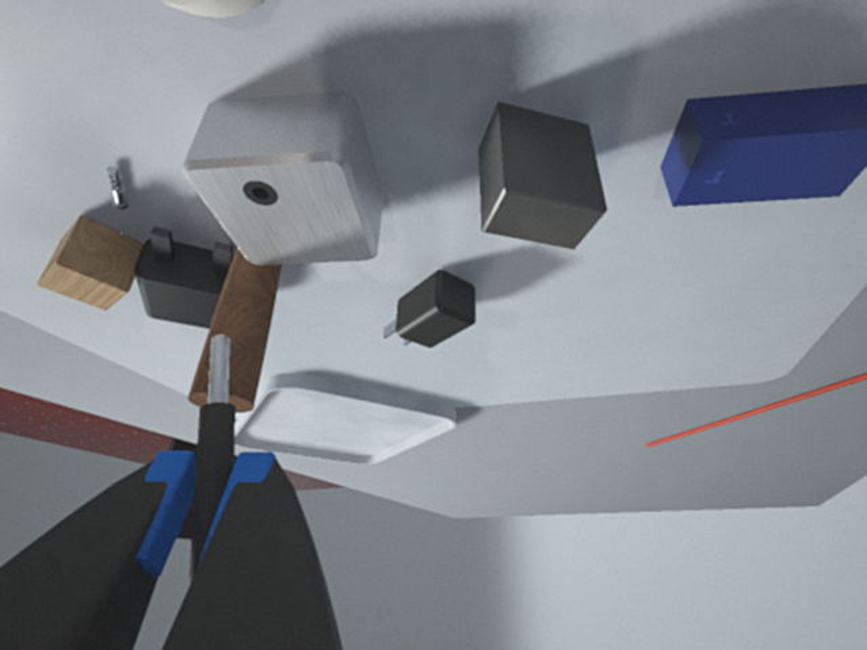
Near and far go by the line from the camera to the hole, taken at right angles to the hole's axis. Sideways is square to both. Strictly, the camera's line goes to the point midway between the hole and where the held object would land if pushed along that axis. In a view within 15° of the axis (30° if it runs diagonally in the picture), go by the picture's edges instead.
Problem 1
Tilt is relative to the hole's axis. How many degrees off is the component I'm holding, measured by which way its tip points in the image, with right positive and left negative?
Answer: -11°
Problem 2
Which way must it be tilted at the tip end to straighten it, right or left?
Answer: right
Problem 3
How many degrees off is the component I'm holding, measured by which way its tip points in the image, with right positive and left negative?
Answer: -11°
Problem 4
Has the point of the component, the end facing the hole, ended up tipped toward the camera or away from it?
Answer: Away from it
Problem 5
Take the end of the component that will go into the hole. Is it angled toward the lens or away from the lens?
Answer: Away from the lens
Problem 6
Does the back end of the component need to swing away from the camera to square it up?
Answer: Yes
